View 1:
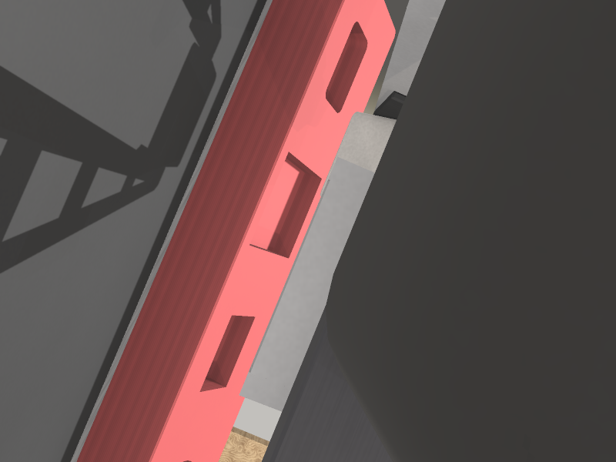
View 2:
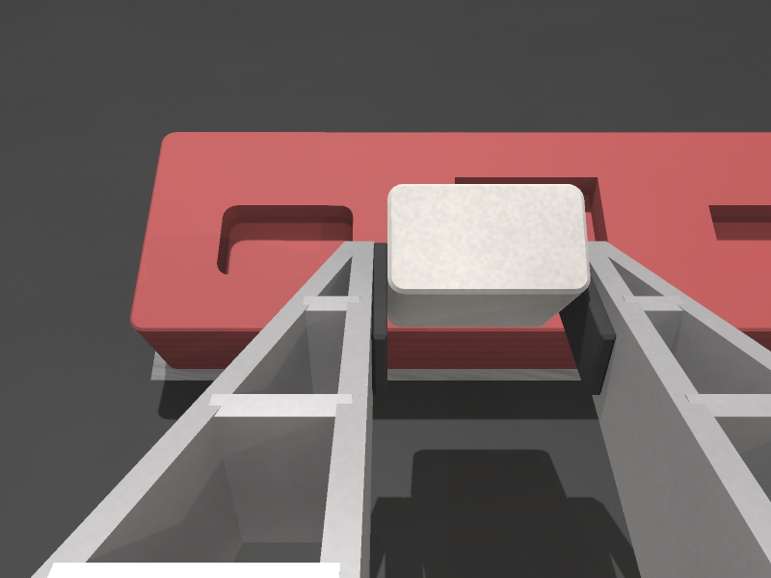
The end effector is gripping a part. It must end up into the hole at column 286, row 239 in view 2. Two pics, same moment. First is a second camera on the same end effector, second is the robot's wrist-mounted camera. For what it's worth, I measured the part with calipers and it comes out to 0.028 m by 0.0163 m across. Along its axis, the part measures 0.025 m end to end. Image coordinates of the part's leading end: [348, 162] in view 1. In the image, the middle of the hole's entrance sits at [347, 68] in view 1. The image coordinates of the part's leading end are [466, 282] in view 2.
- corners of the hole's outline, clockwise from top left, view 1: [356, 18], [368, 43], [339, 115], [323, 96]
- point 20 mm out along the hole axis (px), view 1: [398, 81]
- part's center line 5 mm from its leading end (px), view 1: [361, 166]
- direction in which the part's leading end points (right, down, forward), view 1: [-0.77, -0.30, 0.56]
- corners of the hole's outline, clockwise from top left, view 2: [224, 205], [353, 205], [351, 275], [215, 274]
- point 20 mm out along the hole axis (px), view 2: [272, 188]
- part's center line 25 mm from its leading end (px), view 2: [487, 236]
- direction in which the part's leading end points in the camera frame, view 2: [0.00, 0.25, 0.97]
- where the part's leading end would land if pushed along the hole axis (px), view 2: [454, 330]
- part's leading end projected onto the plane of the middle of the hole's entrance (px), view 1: [284, 141]
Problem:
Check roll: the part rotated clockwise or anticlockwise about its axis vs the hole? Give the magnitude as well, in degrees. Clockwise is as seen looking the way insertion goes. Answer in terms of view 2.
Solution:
0.0°
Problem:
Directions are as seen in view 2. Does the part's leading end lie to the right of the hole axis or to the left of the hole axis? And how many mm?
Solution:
right, 34.9 mm
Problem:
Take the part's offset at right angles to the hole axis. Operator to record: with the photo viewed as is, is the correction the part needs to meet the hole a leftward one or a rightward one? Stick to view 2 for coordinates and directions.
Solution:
Leftward
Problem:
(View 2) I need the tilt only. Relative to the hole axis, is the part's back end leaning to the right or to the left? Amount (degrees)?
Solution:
left, 0.8°
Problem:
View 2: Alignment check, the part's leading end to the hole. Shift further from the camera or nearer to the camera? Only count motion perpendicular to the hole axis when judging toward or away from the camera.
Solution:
further
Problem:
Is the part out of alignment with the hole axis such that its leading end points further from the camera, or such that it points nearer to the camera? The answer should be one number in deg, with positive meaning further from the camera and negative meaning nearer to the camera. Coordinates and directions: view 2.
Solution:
10.9
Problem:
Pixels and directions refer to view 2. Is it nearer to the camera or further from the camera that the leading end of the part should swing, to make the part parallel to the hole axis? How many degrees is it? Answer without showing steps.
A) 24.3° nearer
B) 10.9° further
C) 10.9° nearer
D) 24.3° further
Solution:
C
